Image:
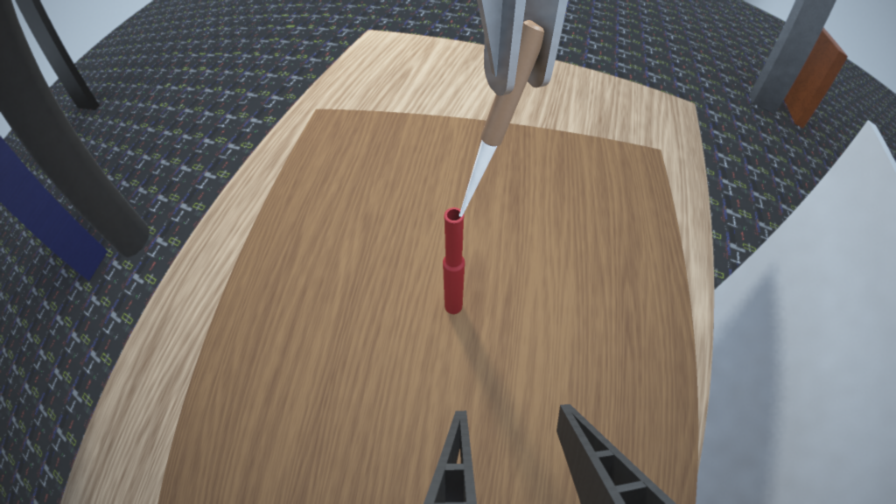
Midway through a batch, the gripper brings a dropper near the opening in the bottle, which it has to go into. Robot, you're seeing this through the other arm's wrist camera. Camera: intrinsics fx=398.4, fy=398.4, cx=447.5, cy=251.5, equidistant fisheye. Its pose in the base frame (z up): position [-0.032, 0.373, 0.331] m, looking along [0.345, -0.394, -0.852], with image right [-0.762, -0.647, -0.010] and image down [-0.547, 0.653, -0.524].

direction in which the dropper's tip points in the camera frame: [-0.26, 0.64, 0.72]
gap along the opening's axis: 8.6 mm
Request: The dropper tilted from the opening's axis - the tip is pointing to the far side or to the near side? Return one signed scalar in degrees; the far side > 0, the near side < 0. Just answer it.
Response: -11
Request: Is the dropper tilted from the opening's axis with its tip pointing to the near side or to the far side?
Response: near side
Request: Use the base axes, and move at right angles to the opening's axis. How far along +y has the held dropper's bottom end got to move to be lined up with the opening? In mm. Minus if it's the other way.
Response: -3.3
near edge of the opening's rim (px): [453, 220]
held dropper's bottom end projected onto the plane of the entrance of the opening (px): [460, 225]
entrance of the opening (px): [454, 214]
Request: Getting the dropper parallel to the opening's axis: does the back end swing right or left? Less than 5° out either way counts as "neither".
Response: left
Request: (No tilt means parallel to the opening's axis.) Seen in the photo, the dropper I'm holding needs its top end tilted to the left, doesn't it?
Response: Yes
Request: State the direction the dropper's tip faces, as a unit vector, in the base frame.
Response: [0.09, 0.30, -0.95]
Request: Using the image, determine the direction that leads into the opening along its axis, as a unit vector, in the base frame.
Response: [0.00, 0.00, -1.00]
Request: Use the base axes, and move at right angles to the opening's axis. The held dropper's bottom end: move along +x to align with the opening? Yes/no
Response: yes
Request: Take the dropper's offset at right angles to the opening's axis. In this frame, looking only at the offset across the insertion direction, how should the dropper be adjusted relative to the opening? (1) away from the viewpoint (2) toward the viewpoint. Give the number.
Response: 1
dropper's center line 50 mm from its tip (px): [493, 132]
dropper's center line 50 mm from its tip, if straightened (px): [462, 141]
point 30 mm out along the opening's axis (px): [454, 176]
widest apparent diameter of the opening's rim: 14 px
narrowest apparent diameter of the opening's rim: 11 px
